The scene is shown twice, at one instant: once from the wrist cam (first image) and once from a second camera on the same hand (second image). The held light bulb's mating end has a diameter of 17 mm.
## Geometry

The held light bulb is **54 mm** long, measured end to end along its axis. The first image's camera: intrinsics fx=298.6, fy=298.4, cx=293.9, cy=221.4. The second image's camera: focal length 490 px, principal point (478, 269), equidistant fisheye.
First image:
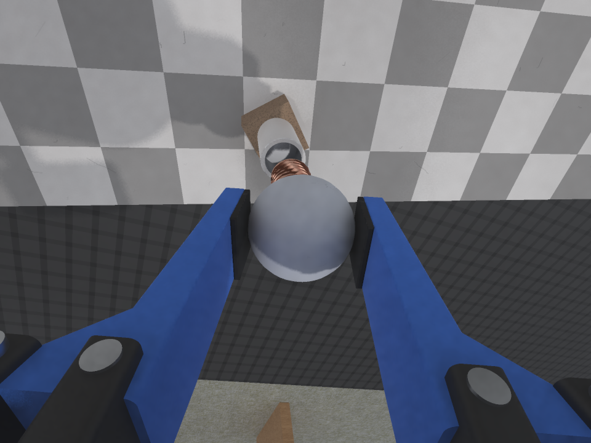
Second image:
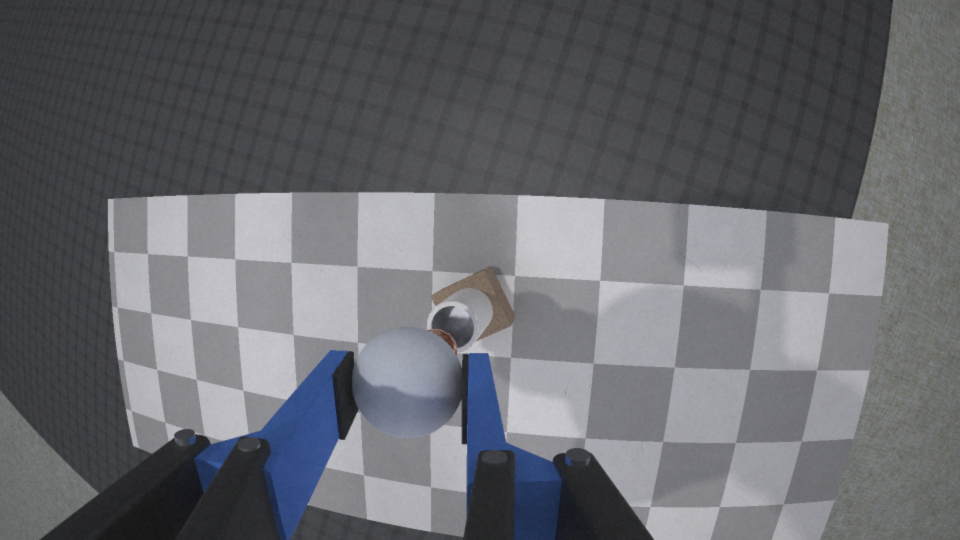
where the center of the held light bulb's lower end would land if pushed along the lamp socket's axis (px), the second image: (452, 334)
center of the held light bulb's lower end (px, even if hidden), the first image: (290, 176)
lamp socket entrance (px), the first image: (283, 160)
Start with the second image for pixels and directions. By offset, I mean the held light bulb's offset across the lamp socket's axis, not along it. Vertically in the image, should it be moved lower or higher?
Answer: Higher
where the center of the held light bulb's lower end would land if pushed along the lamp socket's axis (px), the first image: (283, 154)
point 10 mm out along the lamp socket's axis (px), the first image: (285, 168)
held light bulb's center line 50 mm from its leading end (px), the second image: (394, 397)
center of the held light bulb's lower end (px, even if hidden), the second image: (436, 350)
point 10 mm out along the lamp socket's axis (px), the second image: (446, 333)
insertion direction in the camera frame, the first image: [-0.14, -0.55, 0.82]
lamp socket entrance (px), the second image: (452, 327)
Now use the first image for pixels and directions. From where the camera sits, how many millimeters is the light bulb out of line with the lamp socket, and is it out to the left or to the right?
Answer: 0.9 mm, to the right
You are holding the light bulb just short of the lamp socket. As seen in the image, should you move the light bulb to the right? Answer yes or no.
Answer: No
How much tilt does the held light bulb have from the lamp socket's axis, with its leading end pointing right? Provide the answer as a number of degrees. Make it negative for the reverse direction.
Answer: 2
